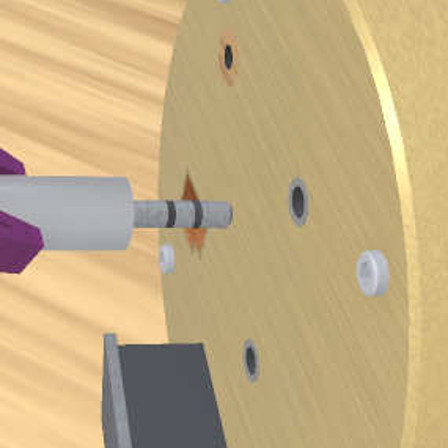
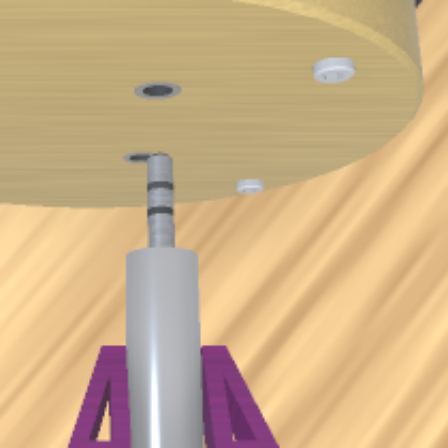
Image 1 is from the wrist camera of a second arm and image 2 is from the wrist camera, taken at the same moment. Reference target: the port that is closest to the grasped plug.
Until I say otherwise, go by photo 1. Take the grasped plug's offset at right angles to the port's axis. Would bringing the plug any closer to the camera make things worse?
No
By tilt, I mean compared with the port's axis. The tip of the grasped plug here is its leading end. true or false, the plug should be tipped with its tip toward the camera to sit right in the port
true
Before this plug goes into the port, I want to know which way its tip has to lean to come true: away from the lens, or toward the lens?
Toward the lens
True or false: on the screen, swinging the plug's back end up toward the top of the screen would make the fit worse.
True
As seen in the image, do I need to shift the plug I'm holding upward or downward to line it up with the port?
upward
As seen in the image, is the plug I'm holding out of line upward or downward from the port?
downward
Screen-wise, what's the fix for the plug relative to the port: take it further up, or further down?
Take it further up on the screen.
